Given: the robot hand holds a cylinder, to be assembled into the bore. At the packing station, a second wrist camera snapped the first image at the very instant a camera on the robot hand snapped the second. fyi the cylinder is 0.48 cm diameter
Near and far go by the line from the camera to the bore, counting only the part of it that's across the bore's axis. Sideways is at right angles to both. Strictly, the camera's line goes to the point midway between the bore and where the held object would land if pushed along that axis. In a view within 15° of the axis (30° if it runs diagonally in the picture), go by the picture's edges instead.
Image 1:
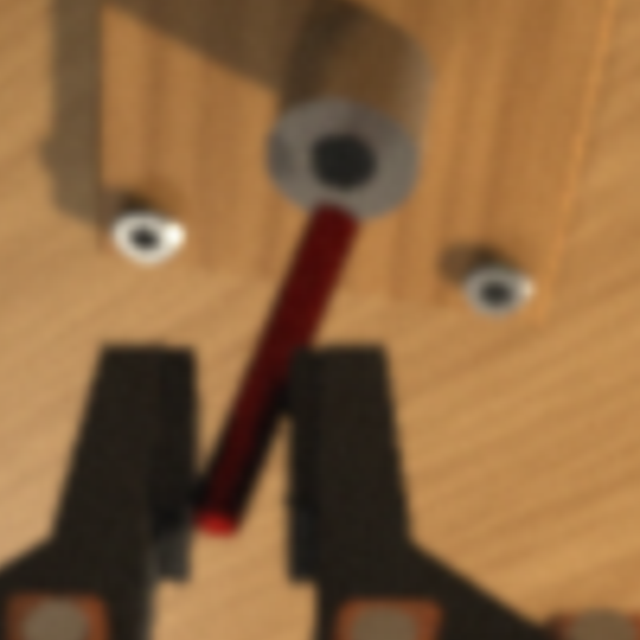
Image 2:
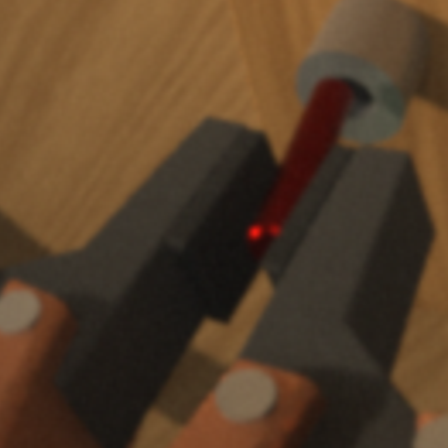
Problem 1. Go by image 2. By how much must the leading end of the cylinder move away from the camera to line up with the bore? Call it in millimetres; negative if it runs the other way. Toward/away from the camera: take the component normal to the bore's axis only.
2.7
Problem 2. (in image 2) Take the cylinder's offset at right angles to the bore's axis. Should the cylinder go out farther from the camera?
Yes
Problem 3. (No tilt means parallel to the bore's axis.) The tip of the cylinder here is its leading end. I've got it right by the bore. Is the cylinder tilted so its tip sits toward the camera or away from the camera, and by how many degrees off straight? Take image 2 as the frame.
Tip away from the camera, 16°
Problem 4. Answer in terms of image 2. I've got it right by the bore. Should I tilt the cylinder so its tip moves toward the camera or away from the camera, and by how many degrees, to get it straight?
Tip toward the camera, 16°
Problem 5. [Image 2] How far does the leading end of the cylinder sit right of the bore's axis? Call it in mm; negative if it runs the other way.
-1.8
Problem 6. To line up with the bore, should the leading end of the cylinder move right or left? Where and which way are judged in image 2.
right
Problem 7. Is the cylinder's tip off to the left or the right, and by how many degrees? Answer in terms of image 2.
The left, 2°
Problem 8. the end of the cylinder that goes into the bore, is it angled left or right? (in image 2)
left
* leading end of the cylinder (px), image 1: (336, 216)
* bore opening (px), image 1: (341, 162)
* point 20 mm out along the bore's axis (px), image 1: (309, 321)
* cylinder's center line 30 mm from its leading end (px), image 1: (218, 509)
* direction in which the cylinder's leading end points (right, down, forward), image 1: [0.30, -0.79, 0.54]
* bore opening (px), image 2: (349, 98)
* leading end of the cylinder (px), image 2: (333, 94)
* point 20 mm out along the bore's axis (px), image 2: (294, 217)
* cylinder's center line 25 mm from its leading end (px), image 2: (287, 211)
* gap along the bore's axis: 3.5 mm
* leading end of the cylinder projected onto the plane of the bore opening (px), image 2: (342, 76)
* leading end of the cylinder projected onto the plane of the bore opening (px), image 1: (341, 191)
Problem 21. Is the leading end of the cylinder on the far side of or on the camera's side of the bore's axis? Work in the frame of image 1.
far side
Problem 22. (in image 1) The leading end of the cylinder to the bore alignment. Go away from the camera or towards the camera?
towards
